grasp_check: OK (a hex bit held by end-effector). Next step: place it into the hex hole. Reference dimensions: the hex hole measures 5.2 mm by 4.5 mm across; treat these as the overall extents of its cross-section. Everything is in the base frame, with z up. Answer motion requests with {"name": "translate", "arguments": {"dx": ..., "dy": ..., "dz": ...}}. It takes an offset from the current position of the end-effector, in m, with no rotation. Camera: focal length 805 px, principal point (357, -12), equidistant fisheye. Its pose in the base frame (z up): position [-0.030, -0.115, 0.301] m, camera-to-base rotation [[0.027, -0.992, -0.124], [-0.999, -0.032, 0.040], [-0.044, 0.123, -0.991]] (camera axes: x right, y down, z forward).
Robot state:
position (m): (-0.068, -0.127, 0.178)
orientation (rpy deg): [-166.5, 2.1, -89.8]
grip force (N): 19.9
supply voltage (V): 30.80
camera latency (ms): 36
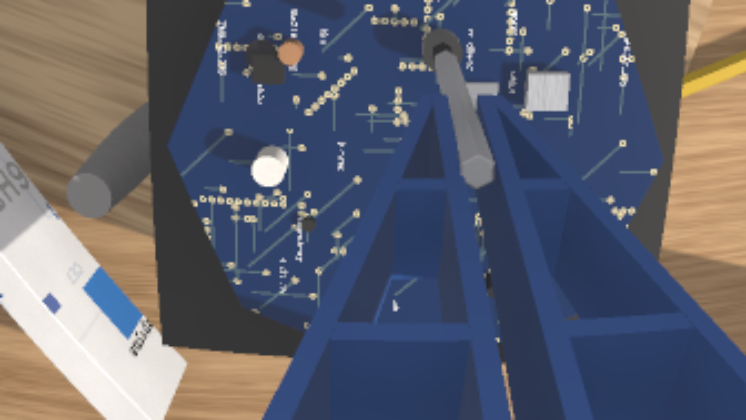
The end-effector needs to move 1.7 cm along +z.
{"name": "translate", "arguments": {"dx": 0.000, "dy": 0.000, "dz": 0.017}}
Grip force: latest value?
19.9 N
